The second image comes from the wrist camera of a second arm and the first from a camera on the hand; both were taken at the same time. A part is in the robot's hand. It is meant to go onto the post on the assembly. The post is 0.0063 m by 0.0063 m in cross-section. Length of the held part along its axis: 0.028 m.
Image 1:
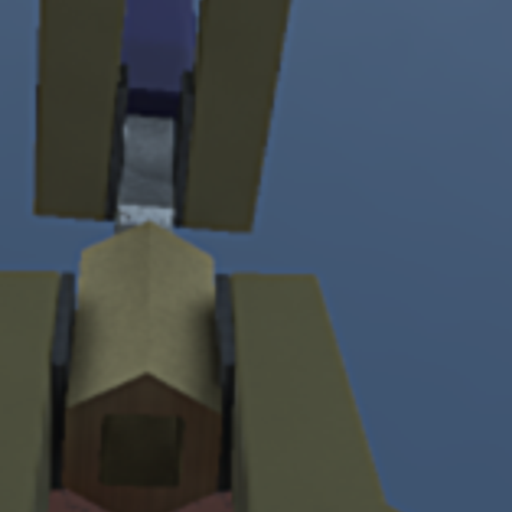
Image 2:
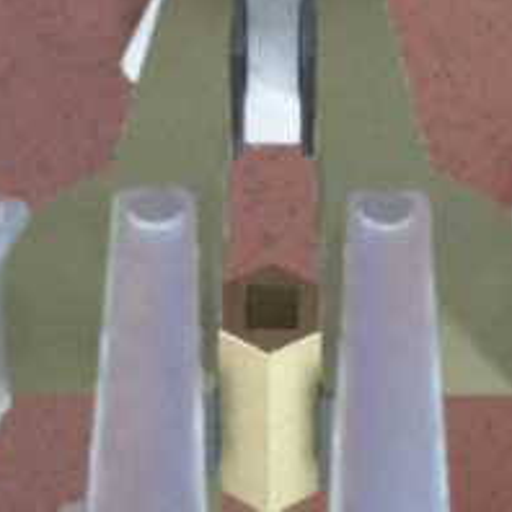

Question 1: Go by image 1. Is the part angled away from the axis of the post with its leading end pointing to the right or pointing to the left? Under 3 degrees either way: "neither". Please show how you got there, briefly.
Leading end at x=145, y=286
20 mm back along its center line: x=142, y=398
If it were straight, that would be at x=140, y=397
The difference has a component of 2.2 px to the right
At about 11.67 px/mm, that's 2.2 / 11.67 = 0.2 mm
Its tail end leans asin(0.2 / 20) = 1° that way, so its leading end points to the left
Answer: neither

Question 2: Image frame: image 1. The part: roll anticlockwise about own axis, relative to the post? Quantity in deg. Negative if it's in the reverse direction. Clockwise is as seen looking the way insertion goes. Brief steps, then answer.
Across its leading end, its midline runs from x=79, y=283 to x=209, y=289
Matched to the post, that would run from x=80, y=281 to x=209, y=291
So it's rolled about 2° anticlockwise
Answer: 2

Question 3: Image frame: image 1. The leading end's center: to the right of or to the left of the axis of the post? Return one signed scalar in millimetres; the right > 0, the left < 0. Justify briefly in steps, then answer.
Leading end at x=145, y=286, post at x=143, y=238
Gap along the axis ≈ 21.9 mm
Pushed straight on, it lands at x=148, y=191
Its miss has a component of 3.7 px to the right
Scale that way ≈ 9.09 px/mm
Offset = 3.7 / 9.09 = 0.4 mm
Answer: 0.4

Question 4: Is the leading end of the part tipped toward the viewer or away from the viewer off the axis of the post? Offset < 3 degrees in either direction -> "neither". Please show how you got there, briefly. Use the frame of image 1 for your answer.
If it were straight, the part would be seen about 28° from end-on
It's seen about 28° from end-on
Its tail end leans 28 - 28 = 0°
Answer: neither

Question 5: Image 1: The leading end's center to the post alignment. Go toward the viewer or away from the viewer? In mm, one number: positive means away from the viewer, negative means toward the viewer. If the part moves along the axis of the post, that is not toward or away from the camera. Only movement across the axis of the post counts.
5.8

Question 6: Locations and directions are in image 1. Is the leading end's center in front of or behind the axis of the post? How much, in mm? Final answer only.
In front, 5.8 mm
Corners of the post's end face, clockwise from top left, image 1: x=121, y=215, x=168, y=219, x=164, y=261, x=117, y=257
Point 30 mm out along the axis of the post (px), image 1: x=136, y=383
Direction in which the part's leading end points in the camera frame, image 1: [-0.04, -0.29, 0.96]
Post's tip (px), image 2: x=272, y=133
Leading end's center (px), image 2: x=270, y=307
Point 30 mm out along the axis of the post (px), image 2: x=270, y=317
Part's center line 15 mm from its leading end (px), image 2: x=271, y=393
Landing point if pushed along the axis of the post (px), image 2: x=272, y=167
